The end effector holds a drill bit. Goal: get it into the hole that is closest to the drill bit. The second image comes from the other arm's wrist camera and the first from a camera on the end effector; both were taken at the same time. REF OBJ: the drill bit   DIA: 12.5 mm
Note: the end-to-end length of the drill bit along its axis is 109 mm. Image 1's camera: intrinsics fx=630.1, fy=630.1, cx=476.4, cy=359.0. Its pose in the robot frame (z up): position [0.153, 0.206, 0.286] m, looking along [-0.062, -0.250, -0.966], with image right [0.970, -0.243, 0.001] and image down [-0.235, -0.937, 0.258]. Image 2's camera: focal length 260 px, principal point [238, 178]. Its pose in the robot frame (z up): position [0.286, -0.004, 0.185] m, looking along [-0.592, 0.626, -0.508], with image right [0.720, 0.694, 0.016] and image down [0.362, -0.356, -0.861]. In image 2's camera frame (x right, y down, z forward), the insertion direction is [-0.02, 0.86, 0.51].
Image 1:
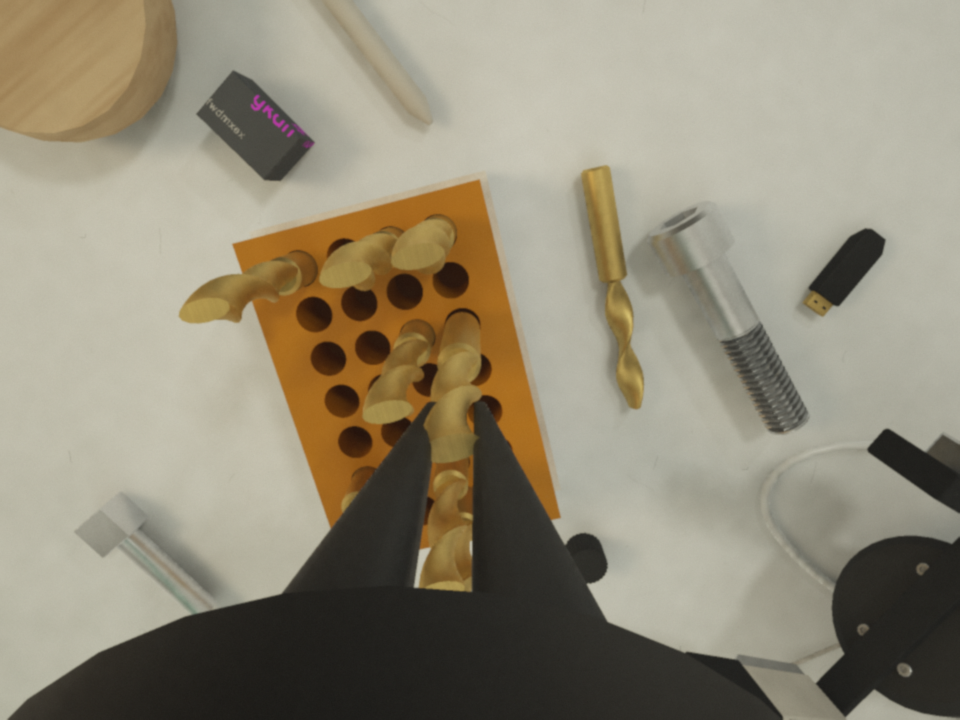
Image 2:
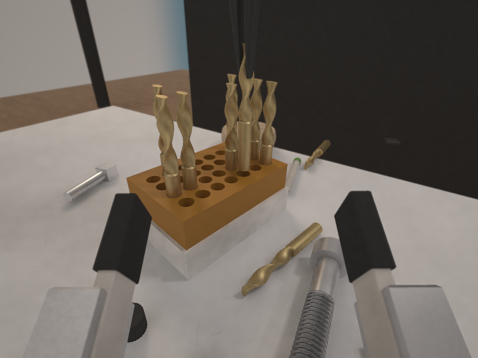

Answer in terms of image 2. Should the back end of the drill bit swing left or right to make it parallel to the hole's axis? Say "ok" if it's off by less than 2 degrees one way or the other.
ok

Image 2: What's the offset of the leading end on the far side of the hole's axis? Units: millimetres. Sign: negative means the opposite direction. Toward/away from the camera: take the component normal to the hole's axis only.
0.0
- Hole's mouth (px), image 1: [462, 325]
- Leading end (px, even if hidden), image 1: [462, 328]
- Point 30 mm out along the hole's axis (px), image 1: [460, 345]
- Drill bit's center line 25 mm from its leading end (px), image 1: [460, 345]
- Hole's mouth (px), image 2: [243, 173]
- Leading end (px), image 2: [243, 169]
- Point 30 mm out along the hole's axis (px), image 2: [244, 145]
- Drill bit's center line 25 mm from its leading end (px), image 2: [244, 145]
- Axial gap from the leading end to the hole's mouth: 4.8 mm
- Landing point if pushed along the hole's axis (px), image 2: [243, 173]
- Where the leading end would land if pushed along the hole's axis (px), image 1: [462, 325]
